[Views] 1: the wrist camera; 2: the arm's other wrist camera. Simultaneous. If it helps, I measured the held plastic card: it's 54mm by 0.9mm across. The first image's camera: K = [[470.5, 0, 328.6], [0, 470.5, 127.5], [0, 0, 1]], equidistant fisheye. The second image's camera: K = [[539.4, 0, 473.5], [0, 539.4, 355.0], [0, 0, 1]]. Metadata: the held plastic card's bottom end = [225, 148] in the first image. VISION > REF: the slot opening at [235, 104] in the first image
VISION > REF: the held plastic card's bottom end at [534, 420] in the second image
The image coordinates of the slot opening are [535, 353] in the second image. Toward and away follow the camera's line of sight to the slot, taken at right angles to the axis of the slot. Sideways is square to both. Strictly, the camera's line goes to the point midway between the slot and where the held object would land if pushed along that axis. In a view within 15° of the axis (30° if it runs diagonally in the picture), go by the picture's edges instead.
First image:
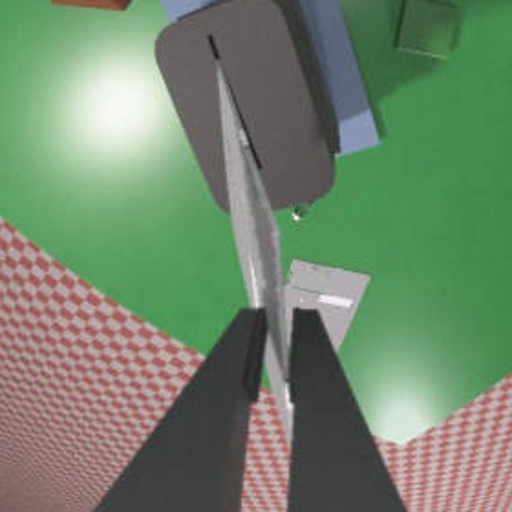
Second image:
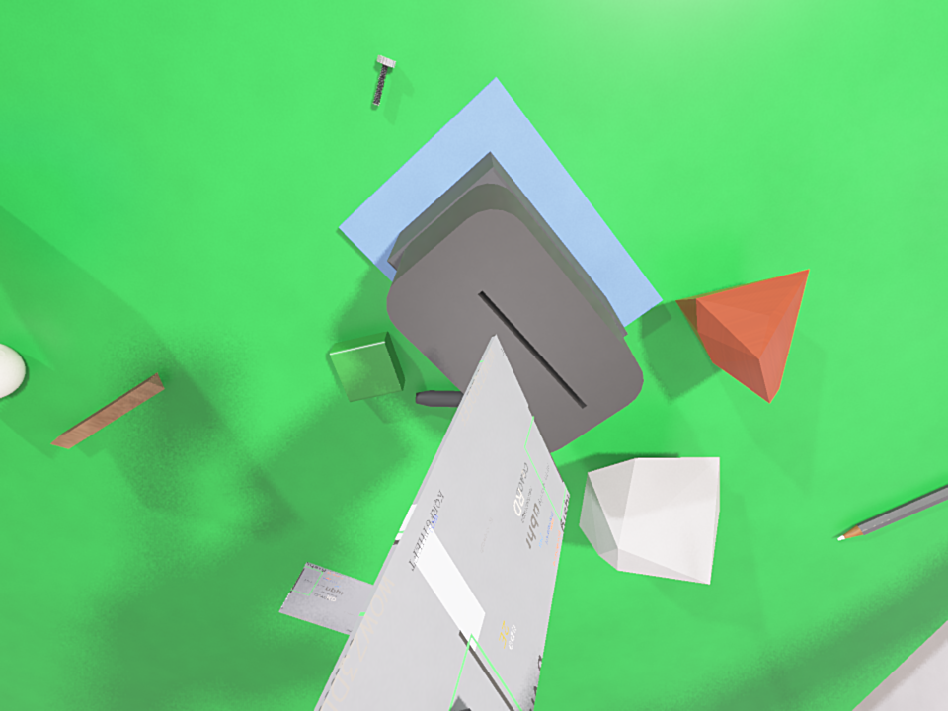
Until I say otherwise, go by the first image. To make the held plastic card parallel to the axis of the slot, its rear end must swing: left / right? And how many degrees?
14.7° left

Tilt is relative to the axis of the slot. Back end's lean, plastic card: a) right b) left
a

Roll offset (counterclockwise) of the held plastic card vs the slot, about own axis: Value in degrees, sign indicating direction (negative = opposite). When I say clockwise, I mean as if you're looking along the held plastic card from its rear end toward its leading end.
-16.9

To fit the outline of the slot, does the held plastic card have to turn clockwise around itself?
no

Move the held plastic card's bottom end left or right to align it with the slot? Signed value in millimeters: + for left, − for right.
4.0
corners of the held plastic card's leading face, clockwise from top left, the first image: [217, 64], [220, 63], [234, 220], [231, 221]
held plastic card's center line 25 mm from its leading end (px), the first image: [234, 187]
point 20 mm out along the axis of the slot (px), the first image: [224, 123]
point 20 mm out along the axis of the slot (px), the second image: [542, 385]
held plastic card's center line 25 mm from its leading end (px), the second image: [514, 490]
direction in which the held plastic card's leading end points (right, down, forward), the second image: [0.27, -0.53, 0.80]
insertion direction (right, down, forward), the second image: [0.00, -0.47, 0.88]
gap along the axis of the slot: 37.6 mm
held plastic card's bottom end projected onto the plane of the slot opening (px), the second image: [522, 353]
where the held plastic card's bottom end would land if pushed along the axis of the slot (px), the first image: [245, 108]
